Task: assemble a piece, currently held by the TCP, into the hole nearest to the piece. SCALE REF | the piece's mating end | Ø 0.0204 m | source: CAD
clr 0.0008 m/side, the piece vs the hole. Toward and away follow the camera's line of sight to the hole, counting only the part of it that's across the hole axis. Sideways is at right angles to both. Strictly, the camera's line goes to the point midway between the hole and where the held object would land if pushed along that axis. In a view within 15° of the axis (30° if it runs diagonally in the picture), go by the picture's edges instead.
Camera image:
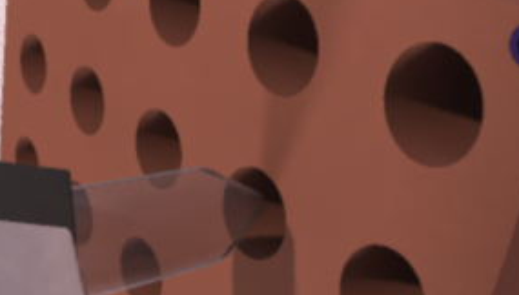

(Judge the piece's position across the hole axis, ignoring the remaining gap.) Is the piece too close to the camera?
Yes.

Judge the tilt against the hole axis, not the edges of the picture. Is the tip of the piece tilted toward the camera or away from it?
away

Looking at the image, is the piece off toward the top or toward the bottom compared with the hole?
It's off toward the top of the image.
